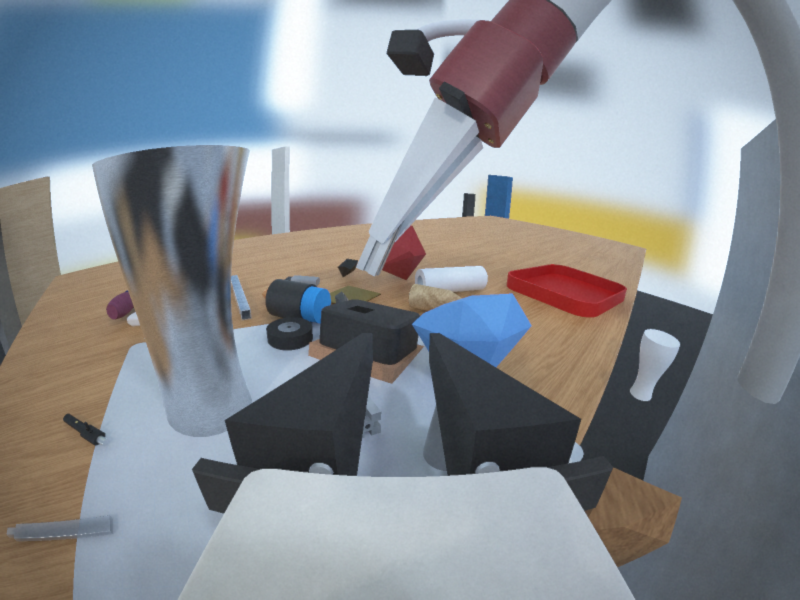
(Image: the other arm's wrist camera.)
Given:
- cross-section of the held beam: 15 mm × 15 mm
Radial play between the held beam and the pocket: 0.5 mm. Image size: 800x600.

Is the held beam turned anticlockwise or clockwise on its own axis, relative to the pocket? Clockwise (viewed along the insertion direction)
Anticlockwise
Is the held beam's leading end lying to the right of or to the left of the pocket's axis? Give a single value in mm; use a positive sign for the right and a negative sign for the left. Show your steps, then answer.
Tip at [368, 271], pocket at [361, 309]
Gap along the axis ≈ 28.0 mm
Pushed straight in, it lands at [364, 308]
Its miss has a component of 3.0 px to the right
Scale that way ≈ 1.34 px/mm
Offset = 3.0 / 1.34 = 2.2 mm
=> 2.2
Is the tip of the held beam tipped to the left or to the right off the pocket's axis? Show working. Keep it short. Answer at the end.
Tip at [368, 271]
20 mm back along its center line: [379, 246]
If it were straight, that would be at [370, 244]
The difference has a component of 8.3 px to the right
At about 1.38 px/mm, that's 8.3 / 1.38 = 6.0 mm
Its tail end leans asin(6.0 / 20) = 17° that way, so its tip points to the left
=> Left
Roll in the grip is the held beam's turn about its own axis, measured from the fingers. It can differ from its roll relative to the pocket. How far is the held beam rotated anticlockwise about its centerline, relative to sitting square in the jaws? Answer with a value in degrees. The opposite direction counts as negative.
6
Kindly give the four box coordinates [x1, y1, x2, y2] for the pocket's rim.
[346, 305, 375, 313]
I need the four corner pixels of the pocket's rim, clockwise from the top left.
[346, 308], [357, 305], [375, 309], [364, 313]
